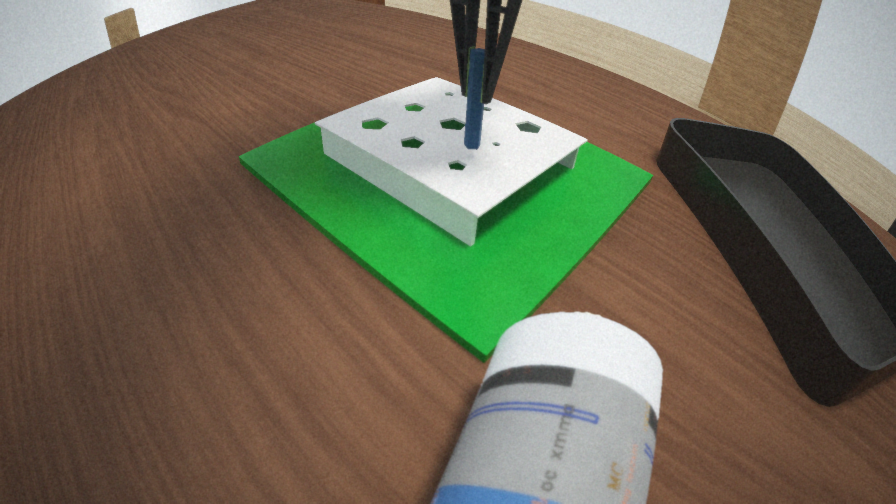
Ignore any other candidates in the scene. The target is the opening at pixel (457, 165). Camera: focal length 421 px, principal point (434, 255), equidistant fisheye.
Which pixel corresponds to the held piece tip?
(472, 146)
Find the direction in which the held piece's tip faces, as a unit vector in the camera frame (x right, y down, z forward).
[-0.03, 0.72, 0.70]
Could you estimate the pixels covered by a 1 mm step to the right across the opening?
1.9
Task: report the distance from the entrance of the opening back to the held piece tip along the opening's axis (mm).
6.7
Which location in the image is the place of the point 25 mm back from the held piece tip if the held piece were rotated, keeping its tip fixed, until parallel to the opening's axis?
(476, 104)
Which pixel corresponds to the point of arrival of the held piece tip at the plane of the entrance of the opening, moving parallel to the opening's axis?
(471, 157)
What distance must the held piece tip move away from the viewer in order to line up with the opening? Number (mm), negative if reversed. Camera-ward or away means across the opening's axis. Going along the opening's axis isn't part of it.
-9.8
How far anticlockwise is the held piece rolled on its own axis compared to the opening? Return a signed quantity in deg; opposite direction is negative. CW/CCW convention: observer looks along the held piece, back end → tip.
7
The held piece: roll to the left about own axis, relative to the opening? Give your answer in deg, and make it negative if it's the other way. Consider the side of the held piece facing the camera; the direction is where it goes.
-7
